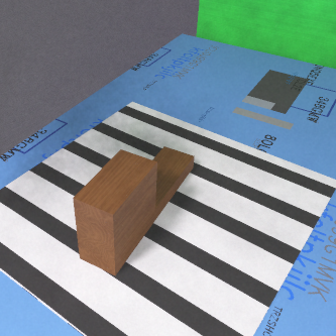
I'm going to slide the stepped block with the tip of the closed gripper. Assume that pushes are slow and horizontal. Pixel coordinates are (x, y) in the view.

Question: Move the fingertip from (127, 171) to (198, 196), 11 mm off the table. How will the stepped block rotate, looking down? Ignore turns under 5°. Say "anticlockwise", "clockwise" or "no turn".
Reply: clockwise
